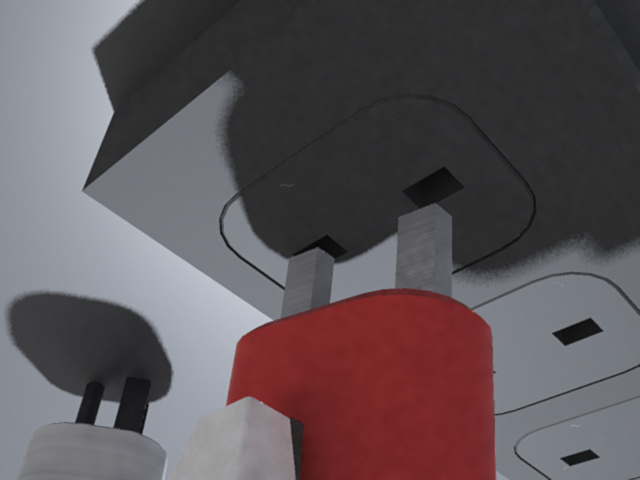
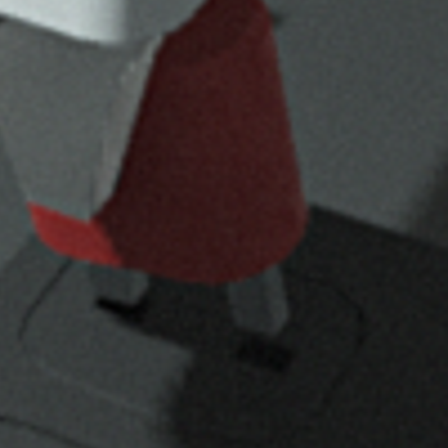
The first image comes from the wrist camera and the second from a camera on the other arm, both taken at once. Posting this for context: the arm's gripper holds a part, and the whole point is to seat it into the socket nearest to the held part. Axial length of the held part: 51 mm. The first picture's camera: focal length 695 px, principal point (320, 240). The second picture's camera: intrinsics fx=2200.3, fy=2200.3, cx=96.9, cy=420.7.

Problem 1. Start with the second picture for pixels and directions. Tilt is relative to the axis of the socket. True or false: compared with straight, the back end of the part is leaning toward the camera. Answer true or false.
true
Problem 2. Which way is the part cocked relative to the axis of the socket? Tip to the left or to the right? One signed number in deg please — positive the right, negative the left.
13
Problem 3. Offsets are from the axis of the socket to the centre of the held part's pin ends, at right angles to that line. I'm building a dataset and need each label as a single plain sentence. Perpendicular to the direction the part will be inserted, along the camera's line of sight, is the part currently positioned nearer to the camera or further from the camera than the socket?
It is positioned further from the camera.
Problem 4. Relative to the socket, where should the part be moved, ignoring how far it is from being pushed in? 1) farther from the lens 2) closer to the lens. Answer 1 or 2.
2
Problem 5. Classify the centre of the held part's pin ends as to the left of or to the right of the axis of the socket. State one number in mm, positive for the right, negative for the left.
-0.6
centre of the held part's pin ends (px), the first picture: (364, 236)
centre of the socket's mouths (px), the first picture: (373, 222)
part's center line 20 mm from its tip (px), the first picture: (354, 361)
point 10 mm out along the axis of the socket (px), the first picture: (374, 272)
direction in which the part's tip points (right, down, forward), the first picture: [0.10, -0.85, 0.51]
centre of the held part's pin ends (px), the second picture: (191, 307)
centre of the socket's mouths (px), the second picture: (193, 328)
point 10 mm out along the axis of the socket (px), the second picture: (197, 275)
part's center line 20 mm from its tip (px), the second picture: (164, 201)
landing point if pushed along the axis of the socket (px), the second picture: (190, 322)
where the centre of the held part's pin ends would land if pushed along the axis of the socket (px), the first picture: (364, 222)
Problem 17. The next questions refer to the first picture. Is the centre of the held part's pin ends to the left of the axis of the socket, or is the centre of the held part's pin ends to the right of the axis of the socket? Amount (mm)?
1.3 mm left
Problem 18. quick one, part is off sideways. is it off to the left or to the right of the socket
to the left
